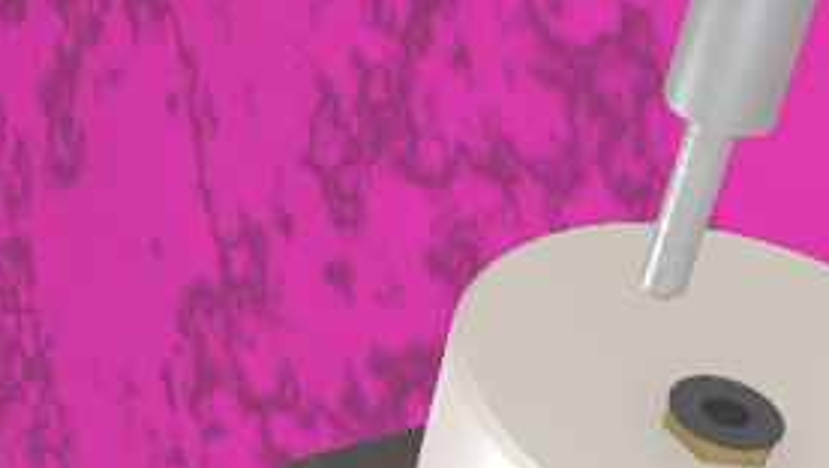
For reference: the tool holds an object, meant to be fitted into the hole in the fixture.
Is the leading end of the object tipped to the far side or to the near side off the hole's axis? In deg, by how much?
0°
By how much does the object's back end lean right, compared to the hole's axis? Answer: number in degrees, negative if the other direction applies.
1
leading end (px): (660, 289)
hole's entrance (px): (726, 412)
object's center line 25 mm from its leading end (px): (742, 30)
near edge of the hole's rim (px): (722, 426)
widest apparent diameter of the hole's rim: 51 px
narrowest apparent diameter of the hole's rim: 28 px
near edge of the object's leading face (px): (658, 297)
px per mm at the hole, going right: 12.0
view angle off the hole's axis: 57°
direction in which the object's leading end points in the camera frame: [-0.22, 0.90, 0.37]
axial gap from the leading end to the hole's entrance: 10 mm
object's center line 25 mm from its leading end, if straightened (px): (735, 28)
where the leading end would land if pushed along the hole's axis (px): (632, 386)
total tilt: 1°
